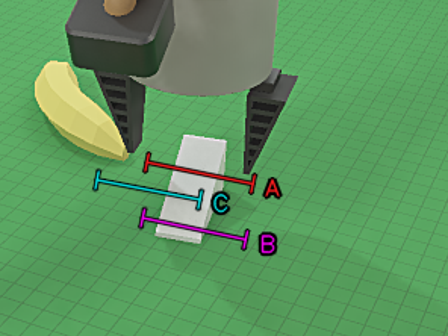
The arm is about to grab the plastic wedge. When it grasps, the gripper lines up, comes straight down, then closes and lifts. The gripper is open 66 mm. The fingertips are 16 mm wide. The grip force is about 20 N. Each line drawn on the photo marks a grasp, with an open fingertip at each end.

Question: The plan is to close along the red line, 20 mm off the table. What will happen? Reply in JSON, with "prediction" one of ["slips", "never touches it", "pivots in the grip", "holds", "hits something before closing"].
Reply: {"prediction": "holds"}
